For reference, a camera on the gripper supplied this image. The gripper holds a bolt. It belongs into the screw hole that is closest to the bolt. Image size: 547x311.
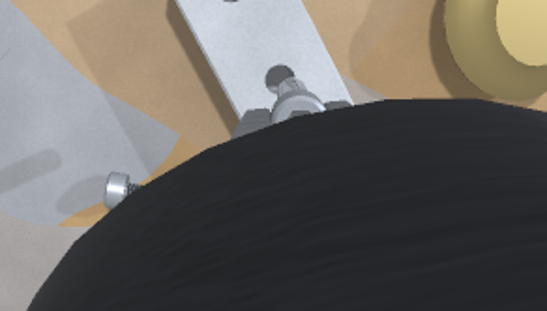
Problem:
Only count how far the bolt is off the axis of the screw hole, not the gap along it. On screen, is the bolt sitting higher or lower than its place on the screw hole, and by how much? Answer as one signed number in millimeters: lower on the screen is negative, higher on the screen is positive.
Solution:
-1.0 mm

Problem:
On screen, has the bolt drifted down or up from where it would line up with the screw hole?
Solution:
Down

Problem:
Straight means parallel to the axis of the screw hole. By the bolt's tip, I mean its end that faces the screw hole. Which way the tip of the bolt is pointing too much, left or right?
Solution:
It points too much to the right.

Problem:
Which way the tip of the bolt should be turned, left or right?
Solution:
It should be turned to the left.

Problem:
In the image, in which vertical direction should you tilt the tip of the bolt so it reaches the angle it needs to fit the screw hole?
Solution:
Down

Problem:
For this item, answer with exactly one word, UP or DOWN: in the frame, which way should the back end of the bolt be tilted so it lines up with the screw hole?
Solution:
UP

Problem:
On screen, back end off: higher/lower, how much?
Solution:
Lower, 7°
